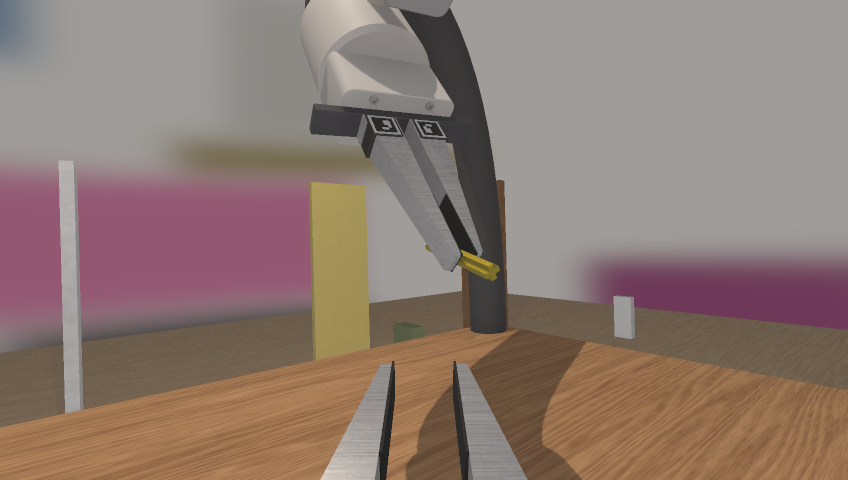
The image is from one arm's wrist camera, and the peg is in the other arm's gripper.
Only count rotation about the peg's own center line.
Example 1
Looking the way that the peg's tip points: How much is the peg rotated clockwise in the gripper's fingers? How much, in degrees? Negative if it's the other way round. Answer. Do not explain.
25
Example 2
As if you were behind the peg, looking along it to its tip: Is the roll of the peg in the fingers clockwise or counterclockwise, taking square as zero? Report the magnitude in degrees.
clockwise, 25°
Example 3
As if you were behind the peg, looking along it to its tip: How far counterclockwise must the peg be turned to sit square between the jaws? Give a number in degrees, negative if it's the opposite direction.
25
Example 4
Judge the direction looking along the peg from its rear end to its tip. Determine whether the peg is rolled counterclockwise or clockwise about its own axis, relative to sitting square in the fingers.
clockwise
